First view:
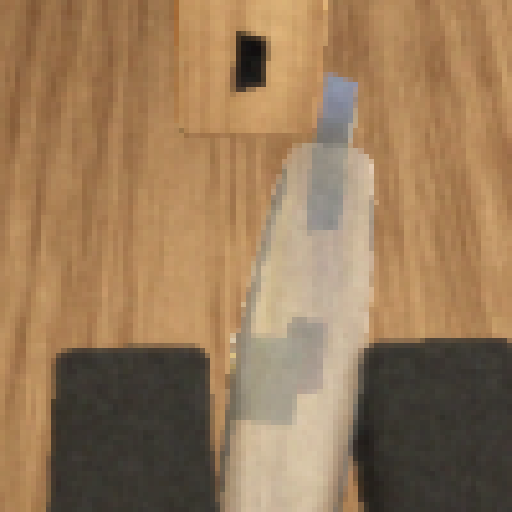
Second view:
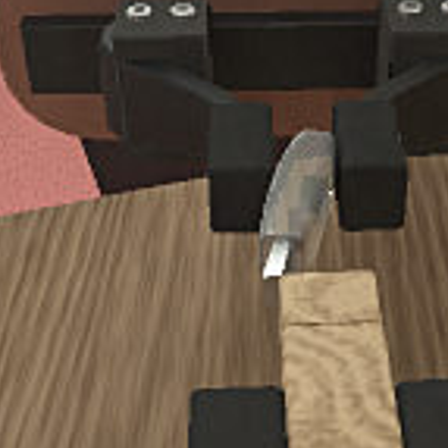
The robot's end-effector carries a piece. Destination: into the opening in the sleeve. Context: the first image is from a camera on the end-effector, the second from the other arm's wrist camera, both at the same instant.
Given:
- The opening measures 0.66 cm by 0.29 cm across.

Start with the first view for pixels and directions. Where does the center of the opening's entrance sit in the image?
(250, 62)
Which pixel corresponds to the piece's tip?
(340, 101)
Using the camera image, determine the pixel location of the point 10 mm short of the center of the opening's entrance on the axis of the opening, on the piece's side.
(257, 132)
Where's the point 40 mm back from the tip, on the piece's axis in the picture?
(279, 500)
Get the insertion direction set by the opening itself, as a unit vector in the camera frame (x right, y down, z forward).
[-0.01, -0.66, 0.75]
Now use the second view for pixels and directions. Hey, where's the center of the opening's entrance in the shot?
(326, 317)
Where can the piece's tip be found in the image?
(271, 291)
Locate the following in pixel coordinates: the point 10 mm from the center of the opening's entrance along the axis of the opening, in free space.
(321, 272)
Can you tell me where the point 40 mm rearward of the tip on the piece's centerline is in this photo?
(310, 167)
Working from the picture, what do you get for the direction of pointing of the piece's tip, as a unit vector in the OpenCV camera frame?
[-0.15, 0.54, -0.83]
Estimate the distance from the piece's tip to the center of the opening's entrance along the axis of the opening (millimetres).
5.9 mm
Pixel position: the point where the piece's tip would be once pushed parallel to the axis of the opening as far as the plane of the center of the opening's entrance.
(273, 319)
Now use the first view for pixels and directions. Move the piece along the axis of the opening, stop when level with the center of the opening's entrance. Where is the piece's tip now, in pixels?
(334, 60)
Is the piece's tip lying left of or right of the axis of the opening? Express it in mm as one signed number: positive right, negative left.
7.1
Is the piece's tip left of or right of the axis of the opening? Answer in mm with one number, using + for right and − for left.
7.1
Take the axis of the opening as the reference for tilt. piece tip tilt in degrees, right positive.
12
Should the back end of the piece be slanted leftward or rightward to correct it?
It should be slanted rightward.
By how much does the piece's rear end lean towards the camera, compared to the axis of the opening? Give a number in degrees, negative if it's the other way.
-6
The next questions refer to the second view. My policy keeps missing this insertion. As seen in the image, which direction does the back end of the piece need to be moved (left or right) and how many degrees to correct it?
Left, 10 degrees
